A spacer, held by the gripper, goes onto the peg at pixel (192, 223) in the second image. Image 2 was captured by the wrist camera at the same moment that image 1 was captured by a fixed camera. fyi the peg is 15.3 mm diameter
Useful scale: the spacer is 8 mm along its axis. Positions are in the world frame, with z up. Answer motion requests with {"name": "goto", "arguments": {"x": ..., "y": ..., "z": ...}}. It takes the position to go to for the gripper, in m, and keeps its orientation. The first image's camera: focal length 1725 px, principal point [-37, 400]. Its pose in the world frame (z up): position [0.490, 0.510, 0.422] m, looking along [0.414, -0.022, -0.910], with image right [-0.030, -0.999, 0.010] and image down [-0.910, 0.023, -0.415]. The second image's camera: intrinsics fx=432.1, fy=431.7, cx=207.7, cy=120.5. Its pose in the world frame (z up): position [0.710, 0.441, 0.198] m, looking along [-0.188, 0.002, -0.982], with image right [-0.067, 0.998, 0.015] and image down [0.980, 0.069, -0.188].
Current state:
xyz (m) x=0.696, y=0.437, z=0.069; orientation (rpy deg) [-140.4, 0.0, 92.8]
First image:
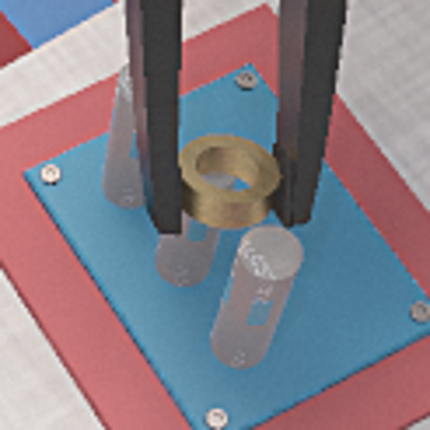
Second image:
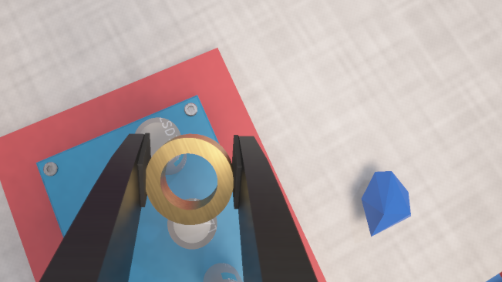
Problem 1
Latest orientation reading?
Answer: [-140.4, 0.0, 92.8]

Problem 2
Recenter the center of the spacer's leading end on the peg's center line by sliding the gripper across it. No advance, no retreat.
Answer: {"name": "goto", "arguments": {"x": 0.710, "y": 0.438, "z": 0.069}}

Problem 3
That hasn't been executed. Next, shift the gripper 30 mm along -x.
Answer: {"name": "goto", "arguments": {"x": 0.666, "y": 0.437, "z": 0.069}}
